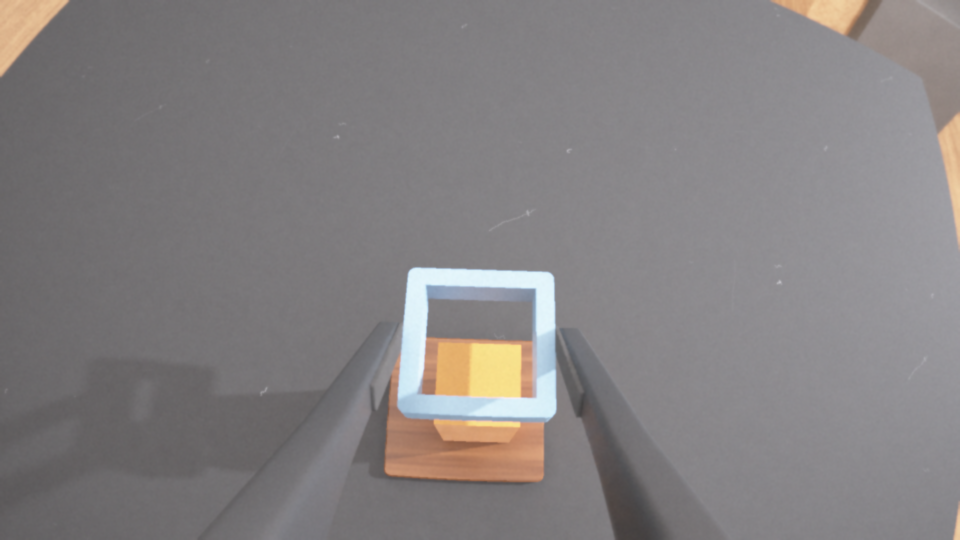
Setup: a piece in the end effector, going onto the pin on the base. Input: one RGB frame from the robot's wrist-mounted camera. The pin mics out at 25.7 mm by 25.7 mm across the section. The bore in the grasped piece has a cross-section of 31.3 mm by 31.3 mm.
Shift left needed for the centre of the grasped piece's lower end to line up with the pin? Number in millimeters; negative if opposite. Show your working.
Bottom at [478, 350], pin at [478, 384]
Gap along the axis ≈ 10.7 mm
Pushed straight on, it lands at [478, 359]
Its miss has a component of 0.1 px left
Scale that way ≈ 3.27 px/mm
Offset = 0.1 / 3.27 = 0.0 mm
So: 0.0
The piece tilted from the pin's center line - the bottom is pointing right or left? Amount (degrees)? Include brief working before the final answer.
Bottom at [478, 350]
10 mm back along its center line: [478, 340]
If it were straight, that would be at [478, 340]
The difference has a component of 0.1 px left
At about 3.7 px/mm, that's 0.1 / 3.7 = 0.0 mm
Its top leans asin(0.0 / 10) = 0° that way
So: 0°
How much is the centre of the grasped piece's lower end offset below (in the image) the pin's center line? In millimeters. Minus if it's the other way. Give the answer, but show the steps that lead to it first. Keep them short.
Bottom at [478, 350], pin at [478, 384]
Gap along the axis ≈ 10.7 mm
Pushed straight on, it lands at [478, 359]
Its miss has a component of 24.2 px up in the image
Scale that way ≈ 3.16 px/mm
Offset = 24.2 / 3.16 = 7.7 mm
So: -7.7
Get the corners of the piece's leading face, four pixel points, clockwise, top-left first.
[413, 282], [548, 287], [550, 422], [402, 417]
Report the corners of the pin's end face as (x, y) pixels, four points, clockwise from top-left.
[438, 342], [520, 345], [520, 426], [433, 423]
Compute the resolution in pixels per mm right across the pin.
3.3
